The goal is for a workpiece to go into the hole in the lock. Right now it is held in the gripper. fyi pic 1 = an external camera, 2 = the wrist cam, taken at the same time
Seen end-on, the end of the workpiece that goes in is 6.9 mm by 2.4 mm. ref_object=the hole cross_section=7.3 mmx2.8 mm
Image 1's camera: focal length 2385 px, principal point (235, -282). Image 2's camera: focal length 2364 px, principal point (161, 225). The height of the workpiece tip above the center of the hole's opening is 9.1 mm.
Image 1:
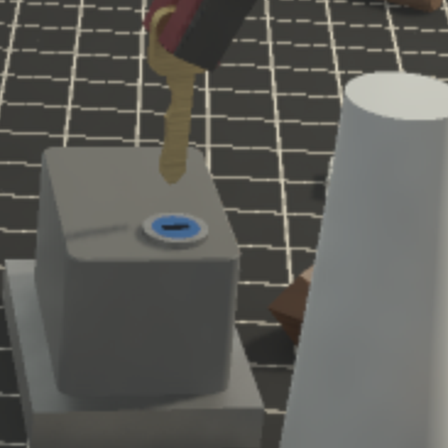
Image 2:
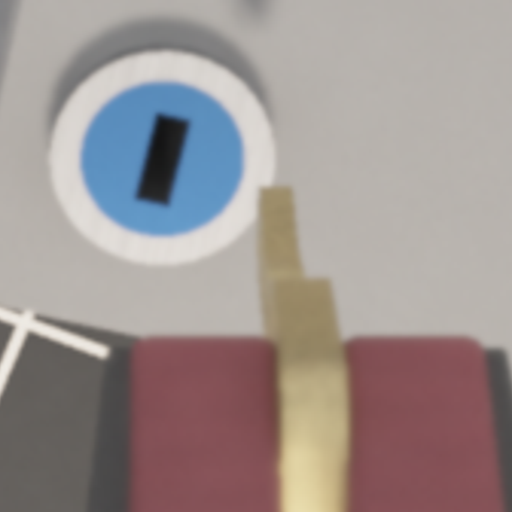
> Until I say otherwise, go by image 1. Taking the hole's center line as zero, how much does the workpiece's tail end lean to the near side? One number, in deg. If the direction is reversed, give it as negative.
1
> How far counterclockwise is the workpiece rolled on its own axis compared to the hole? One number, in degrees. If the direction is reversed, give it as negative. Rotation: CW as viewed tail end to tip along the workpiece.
14
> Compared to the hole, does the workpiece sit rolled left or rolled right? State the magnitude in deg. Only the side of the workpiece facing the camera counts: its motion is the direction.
right, 14°
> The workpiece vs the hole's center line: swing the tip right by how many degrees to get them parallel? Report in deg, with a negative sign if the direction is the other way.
1
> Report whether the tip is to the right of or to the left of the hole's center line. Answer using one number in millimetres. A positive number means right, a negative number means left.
-2.3
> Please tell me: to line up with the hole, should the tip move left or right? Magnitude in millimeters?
right, 2.3 mm
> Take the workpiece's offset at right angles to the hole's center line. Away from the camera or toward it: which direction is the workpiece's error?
Away from the camera.
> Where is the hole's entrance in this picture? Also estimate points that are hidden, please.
(175, 227)
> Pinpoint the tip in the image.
(170, 182)
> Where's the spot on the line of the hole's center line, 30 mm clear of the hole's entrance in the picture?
(184, 121)
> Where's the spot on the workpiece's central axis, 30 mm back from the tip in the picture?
(180, 77)
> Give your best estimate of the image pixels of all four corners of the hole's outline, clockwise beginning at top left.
(161, 224), (188, 224), (190, 229), (162, 229)
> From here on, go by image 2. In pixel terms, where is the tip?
(272, 213)
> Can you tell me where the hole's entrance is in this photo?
(162, 159)
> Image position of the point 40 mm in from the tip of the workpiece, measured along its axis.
(302, 453)
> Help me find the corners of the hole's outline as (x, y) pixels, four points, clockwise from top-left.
(155, 111), (191, 119), (169, 207), (133, 199)
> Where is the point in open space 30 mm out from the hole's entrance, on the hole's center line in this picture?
(173, 309)
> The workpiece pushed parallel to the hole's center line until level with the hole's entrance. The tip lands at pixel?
(264, 172)
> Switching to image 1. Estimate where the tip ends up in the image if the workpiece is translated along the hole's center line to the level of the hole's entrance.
(168, 213)
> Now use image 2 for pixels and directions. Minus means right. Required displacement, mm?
7.7 mm
